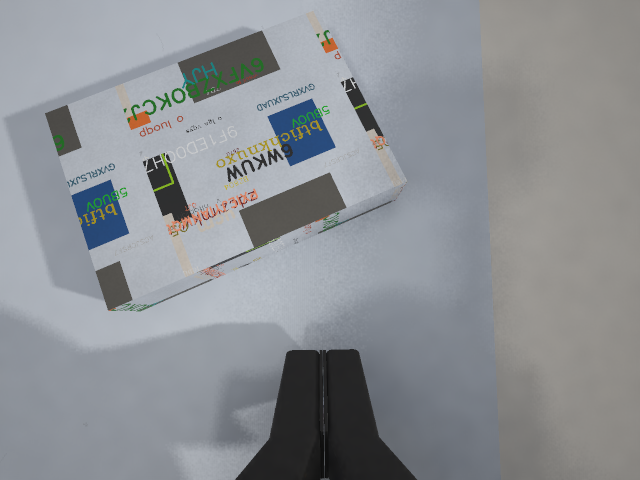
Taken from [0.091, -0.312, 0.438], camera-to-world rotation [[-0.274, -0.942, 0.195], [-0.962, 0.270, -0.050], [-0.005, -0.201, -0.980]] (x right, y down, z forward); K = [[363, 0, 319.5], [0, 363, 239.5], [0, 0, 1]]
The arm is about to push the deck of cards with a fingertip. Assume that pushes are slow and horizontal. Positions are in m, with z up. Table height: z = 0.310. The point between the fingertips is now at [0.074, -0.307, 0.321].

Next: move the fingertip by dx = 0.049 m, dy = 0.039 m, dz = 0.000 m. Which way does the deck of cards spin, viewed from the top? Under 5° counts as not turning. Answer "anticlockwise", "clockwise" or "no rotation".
clockwise

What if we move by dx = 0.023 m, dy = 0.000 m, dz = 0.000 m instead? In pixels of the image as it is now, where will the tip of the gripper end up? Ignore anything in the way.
[302, 298]

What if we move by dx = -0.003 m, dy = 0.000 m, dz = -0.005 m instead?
[325, 381]
